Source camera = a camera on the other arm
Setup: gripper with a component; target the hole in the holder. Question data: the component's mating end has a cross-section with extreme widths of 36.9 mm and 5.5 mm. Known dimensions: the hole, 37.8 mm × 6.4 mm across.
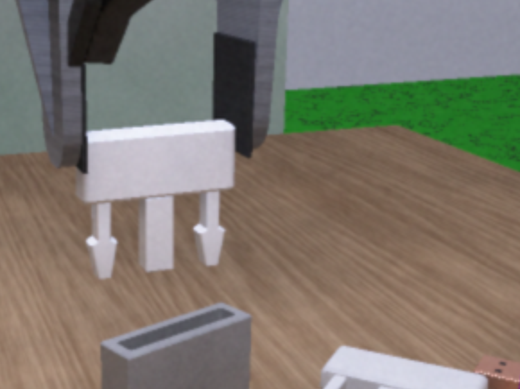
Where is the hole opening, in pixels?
(178, 328)
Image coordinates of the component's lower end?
(156, 268)
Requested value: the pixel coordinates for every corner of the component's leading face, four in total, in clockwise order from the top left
(92, 271), (211, 257), (219, 264), (98, 279)
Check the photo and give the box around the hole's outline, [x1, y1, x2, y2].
[115, 307, 237, 350]
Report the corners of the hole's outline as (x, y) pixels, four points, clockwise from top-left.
(115, 342), (221, 307), (237, 314), (130, 350)
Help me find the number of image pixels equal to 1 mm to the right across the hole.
3.7
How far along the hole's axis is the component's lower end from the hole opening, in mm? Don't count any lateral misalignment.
19 mm
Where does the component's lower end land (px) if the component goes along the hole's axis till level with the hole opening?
(156, 332)
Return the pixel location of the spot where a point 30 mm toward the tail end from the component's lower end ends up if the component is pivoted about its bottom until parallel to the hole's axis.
(155, 157)
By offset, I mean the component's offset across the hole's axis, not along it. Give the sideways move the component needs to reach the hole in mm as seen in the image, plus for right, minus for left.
+6 mm
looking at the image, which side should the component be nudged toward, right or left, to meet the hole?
right
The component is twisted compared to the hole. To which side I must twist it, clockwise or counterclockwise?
Counterclockwise
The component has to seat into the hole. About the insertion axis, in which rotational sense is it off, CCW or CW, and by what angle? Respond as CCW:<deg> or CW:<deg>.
CW:20
